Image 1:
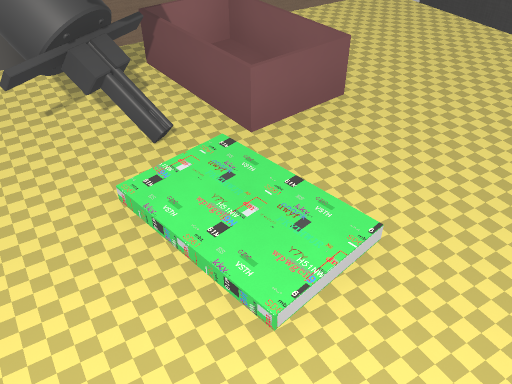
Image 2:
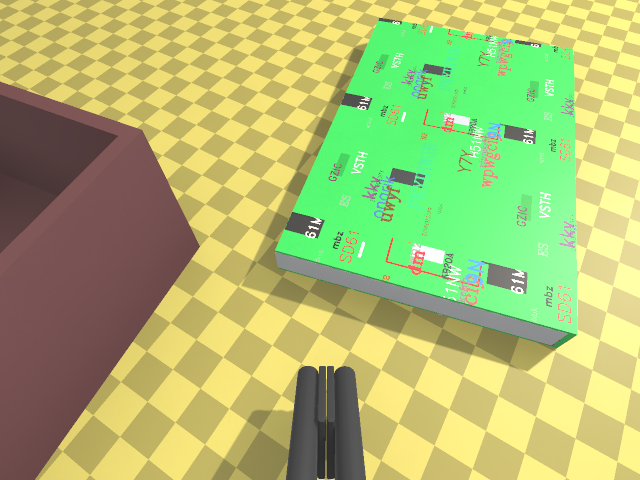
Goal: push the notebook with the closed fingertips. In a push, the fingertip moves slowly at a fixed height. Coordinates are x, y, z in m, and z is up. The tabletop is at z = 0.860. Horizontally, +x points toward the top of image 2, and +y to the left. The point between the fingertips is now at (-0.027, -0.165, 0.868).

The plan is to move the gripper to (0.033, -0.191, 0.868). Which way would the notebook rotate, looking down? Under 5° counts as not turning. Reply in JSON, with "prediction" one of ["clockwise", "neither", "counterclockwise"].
{"prediction": "neither"}

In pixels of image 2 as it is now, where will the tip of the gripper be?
(399, 215)

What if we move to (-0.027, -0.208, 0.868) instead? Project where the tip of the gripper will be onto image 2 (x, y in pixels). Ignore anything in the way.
(486, 391)

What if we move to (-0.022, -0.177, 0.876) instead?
(375, 367)

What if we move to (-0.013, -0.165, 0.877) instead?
(325, 330)

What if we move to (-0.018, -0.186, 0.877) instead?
(408, 349)
